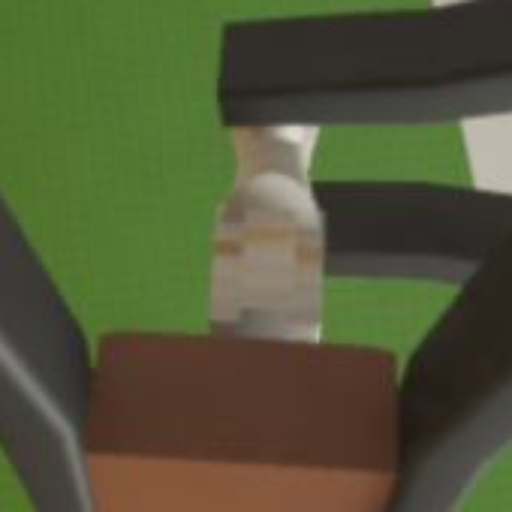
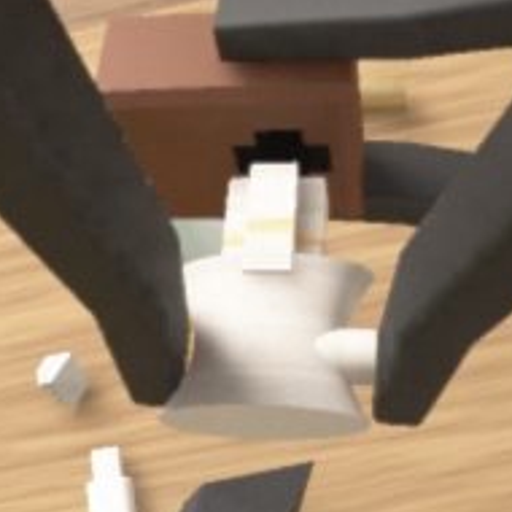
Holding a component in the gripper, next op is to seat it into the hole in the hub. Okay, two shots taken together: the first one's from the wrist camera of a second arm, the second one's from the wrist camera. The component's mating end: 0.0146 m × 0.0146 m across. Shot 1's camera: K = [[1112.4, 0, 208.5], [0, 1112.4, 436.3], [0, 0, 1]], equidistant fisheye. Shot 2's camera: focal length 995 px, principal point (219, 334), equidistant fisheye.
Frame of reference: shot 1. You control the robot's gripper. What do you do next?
It's lined up and straight, so push it straight in.
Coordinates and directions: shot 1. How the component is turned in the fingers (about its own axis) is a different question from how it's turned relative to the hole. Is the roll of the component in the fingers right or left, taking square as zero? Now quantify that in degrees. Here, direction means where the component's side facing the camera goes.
8° right
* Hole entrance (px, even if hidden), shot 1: (260, 375)
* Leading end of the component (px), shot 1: (263, 335)
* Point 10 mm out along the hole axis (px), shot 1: (263, 309)
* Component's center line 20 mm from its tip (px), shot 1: (270, 212)
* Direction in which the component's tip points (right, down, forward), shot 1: [-0.07, 0.91, -0.41]
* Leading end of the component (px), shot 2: (279, 189)
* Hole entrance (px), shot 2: (282, 159)
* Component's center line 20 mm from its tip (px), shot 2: (271, 303)
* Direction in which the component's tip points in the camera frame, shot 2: [0.09, -0.90, 0.42]
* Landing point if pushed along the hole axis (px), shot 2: (282, 158)
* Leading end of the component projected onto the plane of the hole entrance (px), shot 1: (261, 375)
